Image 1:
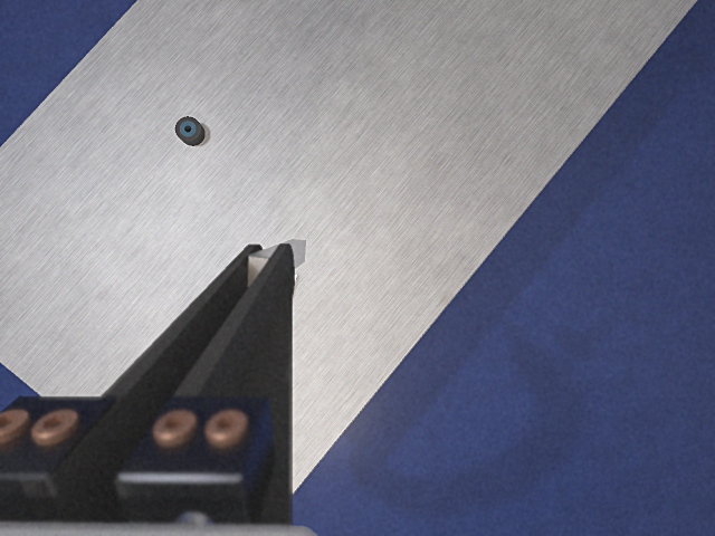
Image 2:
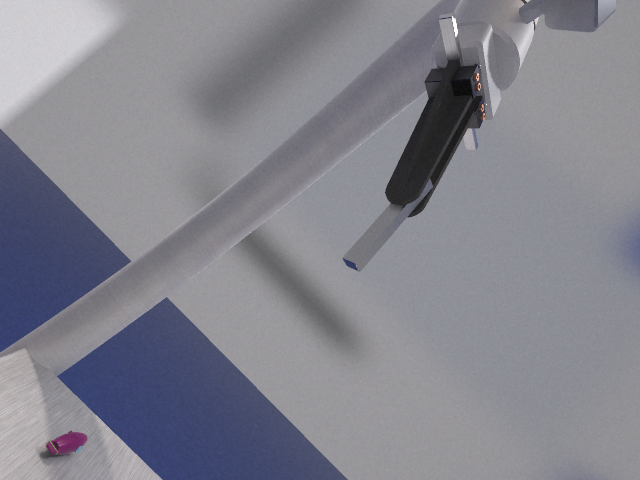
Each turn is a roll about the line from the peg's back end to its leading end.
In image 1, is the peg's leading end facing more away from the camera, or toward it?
away
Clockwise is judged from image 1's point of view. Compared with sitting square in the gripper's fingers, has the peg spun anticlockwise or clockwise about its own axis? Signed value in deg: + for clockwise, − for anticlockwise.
5
